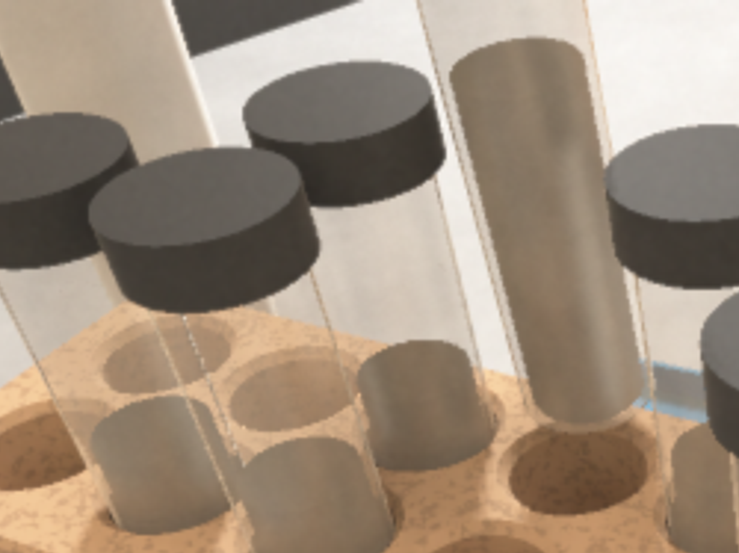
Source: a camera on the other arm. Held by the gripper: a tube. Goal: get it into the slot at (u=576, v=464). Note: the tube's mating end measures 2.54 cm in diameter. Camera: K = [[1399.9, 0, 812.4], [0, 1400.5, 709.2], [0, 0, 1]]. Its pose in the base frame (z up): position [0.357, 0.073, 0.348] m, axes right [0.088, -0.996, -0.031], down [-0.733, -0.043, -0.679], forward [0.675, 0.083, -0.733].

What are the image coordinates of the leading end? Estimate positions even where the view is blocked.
(590, 395)
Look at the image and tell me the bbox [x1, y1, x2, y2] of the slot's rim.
[507, 423, 646, 508]
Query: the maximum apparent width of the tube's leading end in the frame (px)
119 px
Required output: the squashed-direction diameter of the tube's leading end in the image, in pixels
70 px
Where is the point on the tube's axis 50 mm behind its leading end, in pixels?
(535, 149)
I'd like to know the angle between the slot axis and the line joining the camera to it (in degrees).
54 deg
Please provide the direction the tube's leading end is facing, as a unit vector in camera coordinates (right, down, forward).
[0.06, 0.65, 0.76]
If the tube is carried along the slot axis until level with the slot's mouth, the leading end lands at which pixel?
(594, 418)
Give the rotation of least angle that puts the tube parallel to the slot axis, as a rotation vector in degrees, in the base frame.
[2, 2, 0]
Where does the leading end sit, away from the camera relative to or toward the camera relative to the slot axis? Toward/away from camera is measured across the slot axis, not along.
away
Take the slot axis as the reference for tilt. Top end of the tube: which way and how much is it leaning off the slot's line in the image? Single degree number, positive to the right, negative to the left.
-2°
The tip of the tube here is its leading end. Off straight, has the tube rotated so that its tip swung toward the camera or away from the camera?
Away from the camera
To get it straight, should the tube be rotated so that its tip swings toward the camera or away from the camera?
Toward the camera
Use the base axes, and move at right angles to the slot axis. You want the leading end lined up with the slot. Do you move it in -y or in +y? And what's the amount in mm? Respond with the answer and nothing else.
+y, 0.5 mm
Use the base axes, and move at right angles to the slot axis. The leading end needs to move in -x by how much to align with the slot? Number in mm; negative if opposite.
+14.6
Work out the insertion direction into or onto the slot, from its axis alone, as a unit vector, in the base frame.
[0.00, 0.00, -1.00]
